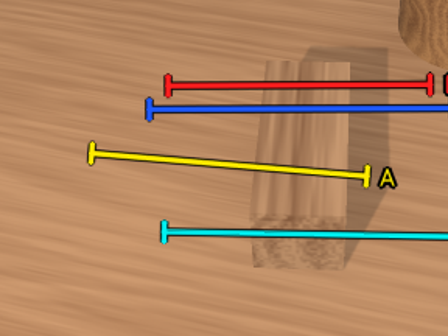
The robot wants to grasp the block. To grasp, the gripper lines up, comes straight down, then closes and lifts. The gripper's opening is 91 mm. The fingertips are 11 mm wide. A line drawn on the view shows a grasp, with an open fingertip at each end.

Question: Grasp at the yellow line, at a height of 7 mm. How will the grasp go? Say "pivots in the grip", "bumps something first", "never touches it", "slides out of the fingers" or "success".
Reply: success
